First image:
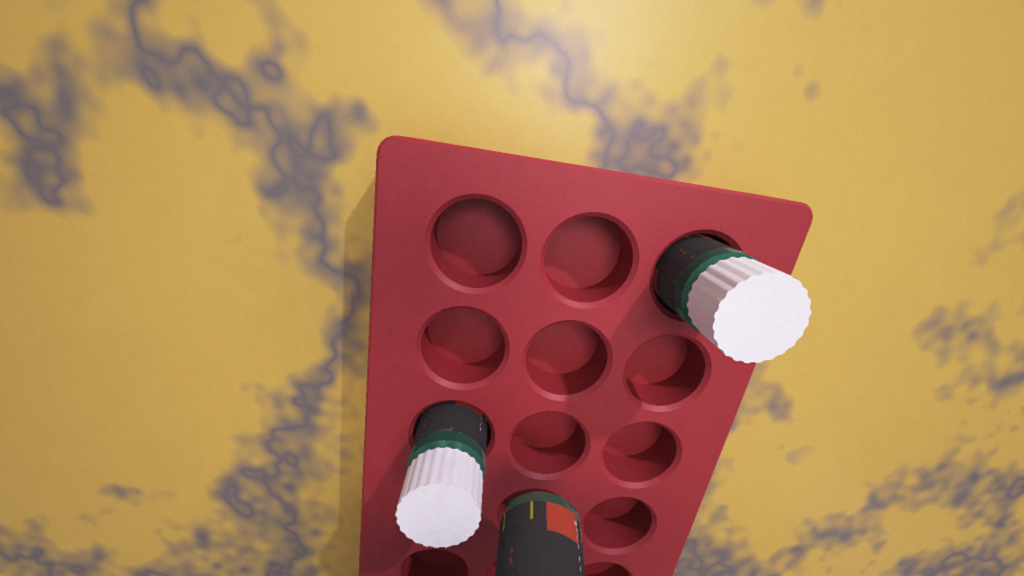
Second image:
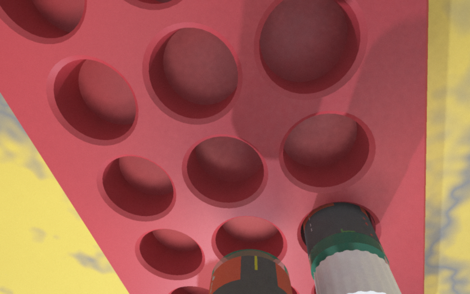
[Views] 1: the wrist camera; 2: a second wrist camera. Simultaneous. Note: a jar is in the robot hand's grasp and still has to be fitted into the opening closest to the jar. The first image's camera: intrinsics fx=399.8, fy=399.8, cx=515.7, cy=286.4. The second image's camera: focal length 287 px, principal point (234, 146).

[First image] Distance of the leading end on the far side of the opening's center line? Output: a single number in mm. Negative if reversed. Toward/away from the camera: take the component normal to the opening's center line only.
6
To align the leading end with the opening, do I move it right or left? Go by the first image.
right
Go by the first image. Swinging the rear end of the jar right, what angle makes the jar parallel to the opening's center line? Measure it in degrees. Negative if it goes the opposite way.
6
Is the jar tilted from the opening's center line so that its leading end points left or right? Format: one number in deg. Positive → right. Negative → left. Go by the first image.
6
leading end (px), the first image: (539, 513)
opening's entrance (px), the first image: (548, 446)
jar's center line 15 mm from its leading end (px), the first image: (539, 571)
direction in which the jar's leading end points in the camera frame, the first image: [0.05, -0.41, 0.91]
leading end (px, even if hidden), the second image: (250, 275)
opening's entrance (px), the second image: (248, 245)
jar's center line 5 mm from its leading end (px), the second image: (250, 289)
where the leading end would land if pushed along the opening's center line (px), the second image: (252, 228)
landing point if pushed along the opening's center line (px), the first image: (534, 464)
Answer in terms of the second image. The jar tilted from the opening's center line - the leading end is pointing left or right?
left
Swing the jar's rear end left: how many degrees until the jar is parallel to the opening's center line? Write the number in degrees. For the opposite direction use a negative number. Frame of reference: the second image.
3
